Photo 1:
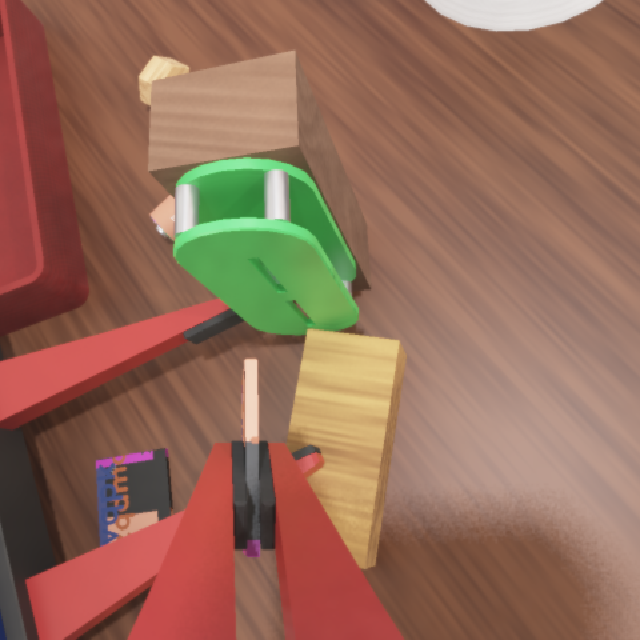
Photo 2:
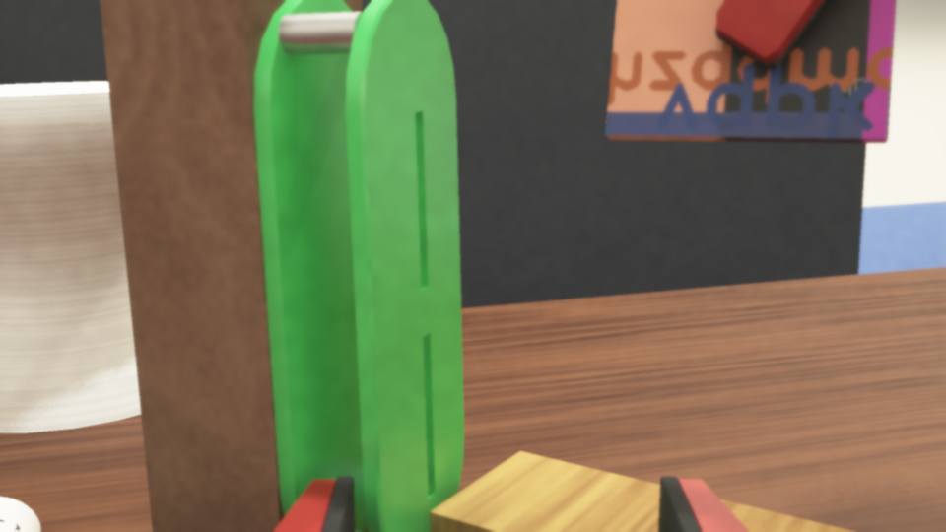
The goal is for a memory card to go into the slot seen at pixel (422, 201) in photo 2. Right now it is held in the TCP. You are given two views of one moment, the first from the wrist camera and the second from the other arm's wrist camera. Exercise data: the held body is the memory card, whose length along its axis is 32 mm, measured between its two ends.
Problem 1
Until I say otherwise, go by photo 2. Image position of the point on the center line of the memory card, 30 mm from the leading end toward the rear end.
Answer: (874, 37)

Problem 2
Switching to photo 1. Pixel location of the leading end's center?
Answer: (248, 373)

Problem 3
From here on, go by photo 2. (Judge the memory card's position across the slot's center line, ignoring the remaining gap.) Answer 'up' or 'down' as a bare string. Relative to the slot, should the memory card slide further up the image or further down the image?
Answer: down

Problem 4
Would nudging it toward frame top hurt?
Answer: Yes

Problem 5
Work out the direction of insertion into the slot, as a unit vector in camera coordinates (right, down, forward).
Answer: [-0.93, -0.06, 0.35]

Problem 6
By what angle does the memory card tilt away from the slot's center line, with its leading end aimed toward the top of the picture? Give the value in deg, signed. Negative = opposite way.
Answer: 0

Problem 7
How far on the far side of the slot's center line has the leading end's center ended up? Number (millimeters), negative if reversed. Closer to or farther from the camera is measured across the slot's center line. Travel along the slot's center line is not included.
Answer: -0.4

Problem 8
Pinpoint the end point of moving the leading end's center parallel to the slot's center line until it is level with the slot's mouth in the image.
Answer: (421, 46)

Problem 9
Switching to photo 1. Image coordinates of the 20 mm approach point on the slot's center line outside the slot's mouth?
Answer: (270, 363)

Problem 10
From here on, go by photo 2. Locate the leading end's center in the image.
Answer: (615, 43)

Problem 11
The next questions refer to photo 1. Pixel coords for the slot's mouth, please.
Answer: (268, 276)

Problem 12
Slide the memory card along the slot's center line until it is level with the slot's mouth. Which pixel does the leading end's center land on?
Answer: (247, 242)

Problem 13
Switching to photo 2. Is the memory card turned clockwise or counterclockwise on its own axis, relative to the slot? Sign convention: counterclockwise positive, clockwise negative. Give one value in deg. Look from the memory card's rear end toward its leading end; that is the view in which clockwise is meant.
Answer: -19

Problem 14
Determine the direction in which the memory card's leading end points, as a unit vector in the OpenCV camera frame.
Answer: [-0.93, -0.06, 0.35]
